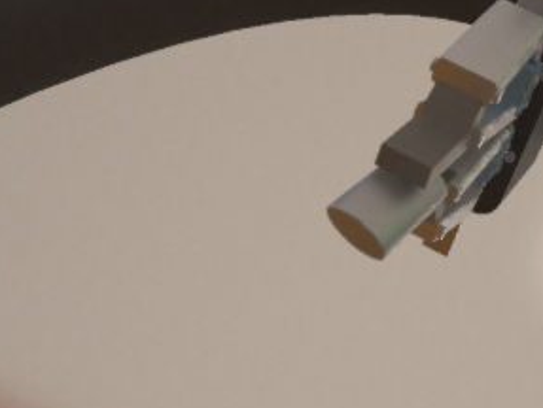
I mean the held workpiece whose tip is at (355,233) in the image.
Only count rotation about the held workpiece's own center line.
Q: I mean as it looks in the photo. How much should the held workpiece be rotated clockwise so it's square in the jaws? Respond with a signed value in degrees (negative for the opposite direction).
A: -18
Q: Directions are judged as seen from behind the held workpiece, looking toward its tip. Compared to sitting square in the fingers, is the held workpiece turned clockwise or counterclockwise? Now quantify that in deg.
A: 18° counterclockwise
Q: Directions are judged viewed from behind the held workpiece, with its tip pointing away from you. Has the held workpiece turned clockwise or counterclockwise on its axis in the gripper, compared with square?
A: Counterclockwise
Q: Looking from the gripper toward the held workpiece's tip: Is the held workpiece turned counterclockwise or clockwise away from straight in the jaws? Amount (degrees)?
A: 18° counterclockwise
